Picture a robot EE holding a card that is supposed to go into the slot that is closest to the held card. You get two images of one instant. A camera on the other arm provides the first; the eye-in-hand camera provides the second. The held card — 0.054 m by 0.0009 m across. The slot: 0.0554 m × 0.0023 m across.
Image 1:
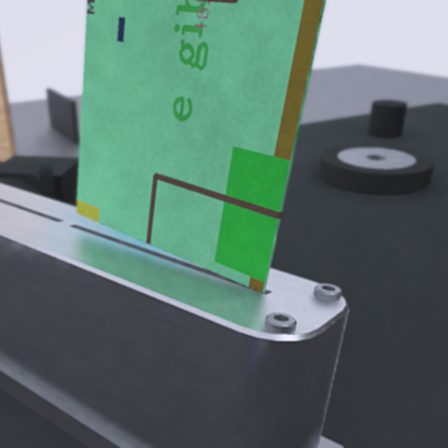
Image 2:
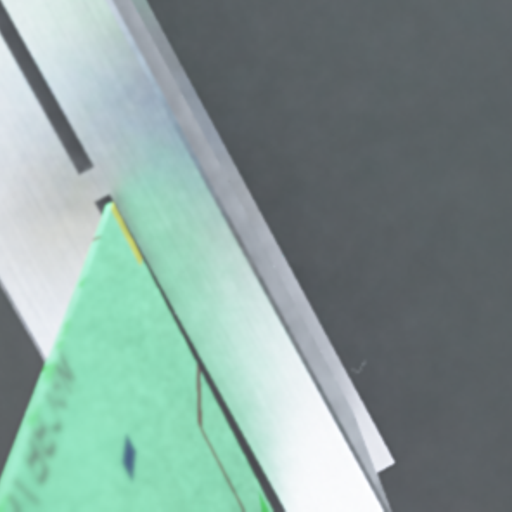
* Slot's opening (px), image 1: (157, 254)
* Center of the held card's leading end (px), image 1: (158, 247)
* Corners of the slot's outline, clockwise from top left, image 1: (68, 226), (75, 224), (271, 291), (266, 294)
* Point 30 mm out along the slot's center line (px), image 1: (168, 111)
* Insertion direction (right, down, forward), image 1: [-0.07, 0.92, 0.38]
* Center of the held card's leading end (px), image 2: (204, 385)
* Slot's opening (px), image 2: (203, 380)
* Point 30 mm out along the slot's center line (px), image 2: (202, 506)
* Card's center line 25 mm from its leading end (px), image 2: (208, 498)
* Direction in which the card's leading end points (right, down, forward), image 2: [-0.11, -0.12, 0.99]
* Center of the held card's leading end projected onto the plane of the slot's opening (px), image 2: (204, 380)
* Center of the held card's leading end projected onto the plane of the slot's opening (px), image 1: (157, 254)
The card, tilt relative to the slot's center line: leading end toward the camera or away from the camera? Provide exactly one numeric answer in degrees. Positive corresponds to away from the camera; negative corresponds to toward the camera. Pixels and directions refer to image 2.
-3
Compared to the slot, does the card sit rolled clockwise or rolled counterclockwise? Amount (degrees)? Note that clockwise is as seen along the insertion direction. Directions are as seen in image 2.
Clockwise, 2°
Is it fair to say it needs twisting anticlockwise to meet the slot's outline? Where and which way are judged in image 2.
Yes
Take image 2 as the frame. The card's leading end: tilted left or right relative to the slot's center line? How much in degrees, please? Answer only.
Left, 1°
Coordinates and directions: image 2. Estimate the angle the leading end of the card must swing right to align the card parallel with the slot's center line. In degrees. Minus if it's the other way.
+1
